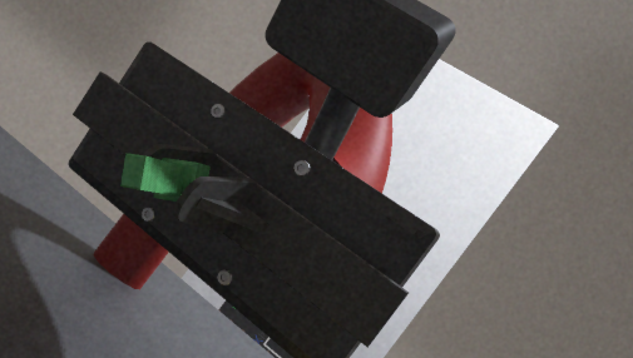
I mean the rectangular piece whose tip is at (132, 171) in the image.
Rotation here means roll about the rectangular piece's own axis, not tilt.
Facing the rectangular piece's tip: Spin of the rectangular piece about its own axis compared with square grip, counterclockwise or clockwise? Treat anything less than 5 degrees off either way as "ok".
Counterclockwise
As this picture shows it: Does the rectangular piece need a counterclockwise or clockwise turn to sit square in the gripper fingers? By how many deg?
26 degrees clockwise
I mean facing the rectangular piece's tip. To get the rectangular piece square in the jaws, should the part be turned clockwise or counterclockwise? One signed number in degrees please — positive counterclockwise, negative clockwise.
-26
